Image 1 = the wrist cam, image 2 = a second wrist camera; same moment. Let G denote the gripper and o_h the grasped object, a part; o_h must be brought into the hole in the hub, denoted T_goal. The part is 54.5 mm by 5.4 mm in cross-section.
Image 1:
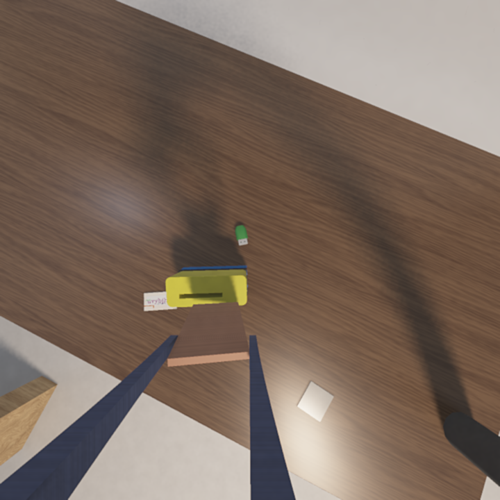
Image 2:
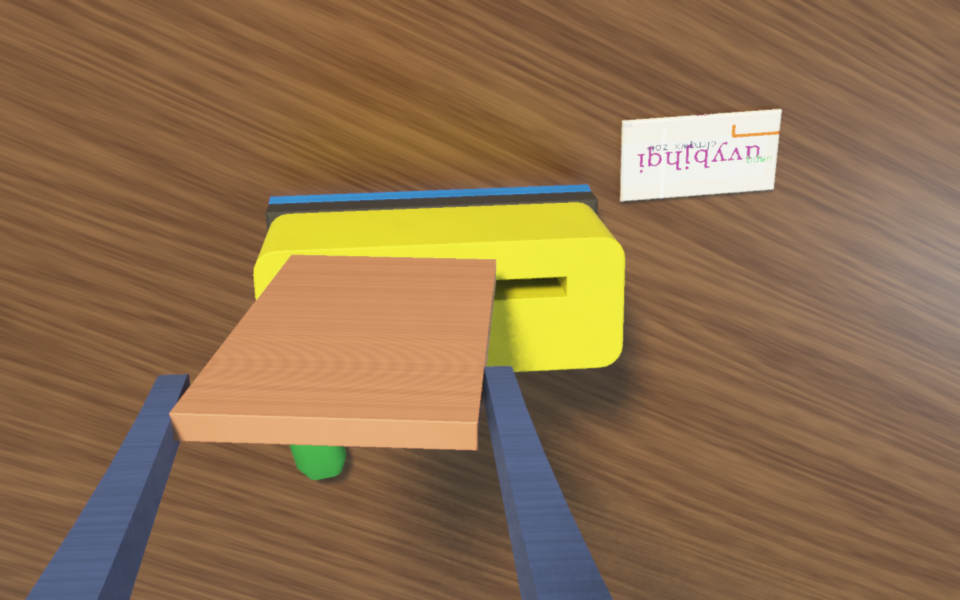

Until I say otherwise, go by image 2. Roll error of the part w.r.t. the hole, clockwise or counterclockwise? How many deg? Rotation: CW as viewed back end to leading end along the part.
2° clockwise

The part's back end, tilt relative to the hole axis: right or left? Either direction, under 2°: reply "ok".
Left

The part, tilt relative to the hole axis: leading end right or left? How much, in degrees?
8° right

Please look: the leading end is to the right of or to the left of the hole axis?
Left

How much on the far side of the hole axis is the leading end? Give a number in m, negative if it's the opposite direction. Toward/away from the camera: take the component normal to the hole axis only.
-0.0124

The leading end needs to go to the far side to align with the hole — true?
Yes
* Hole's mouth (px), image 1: (200, 295)
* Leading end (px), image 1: (216, 305)
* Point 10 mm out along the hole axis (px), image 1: (198, 298)
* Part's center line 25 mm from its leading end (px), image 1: (215, 313)
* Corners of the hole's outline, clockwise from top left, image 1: (179, 294), (222, 292), (222, 297), (179, 298)
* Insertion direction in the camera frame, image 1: [0.00, -0.06, 1.00]
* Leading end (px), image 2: (393, 266)
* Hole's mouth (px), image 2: (468, 291)
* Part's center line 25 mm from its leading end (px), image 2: (380, 296)
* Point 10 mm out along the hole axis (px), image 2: (471, 303)
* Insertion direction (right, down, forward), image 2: [-0.09, -0.32, 0.94]
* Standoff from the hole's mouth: 0.0066 m
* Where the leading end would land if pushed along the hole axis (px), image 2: (393, 259)
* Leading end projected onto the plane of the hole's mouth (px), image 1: (217, 303)

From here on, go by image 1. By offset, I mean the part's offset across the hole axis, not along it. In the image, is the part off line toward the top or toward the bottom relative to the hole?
Toward the bottom

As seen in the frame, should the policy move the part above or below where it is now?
Above

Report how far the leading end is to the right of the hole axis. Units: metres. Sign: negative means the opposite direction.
+0.0205

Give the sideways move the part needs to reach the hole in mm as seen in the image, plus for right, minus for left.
-20.5 mm
